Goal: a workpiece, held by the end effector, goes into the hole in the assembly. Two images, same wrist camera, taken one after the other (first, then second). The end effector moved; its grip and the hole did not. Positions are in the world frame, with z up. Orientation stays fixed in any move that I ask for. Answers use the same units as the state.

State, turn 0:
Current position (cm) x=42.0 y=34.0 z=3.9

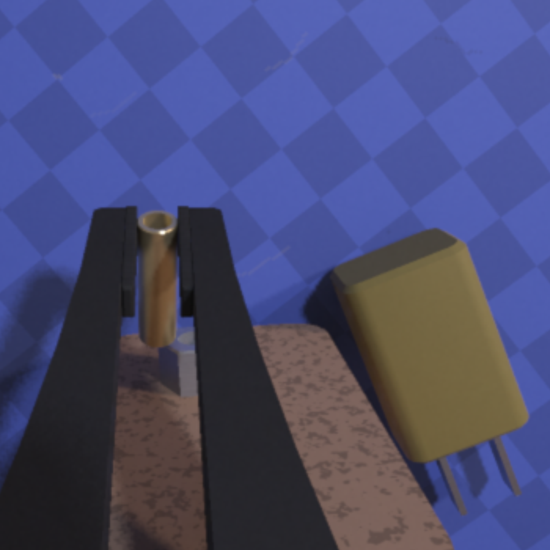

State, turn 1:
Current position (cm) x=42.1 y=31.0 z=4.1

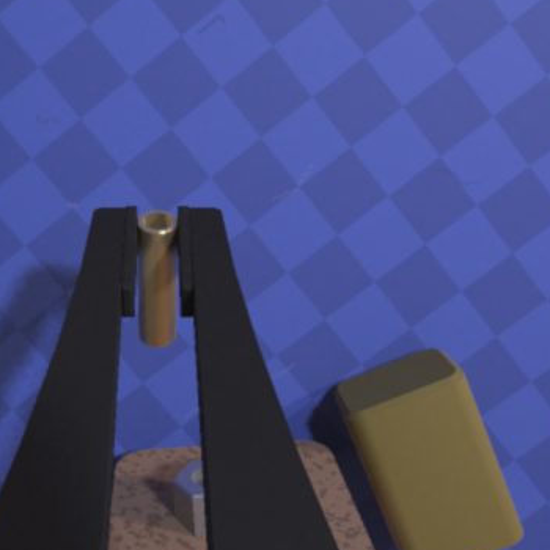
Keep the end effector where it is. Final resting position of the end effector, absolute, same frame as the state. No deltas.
x=42.1 y=31.0 z=4.1
